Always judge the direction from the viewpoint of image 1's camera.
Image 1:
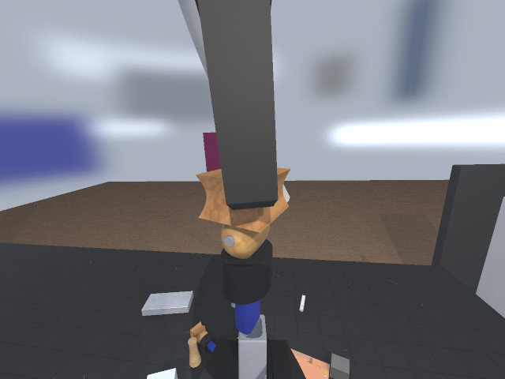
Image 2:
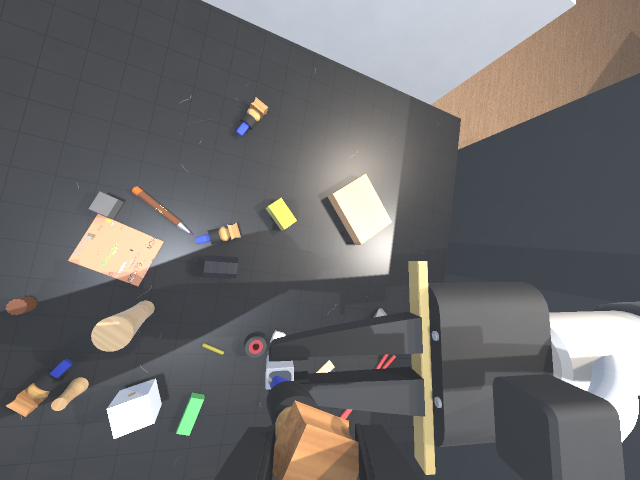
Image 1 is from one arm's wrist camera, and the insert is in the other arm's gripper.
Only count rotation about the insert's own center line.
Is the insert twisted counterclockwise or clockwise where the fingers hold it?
clockwise
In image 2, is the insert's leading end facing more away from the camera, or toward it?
away
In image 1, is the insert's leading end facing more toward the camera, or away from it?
away
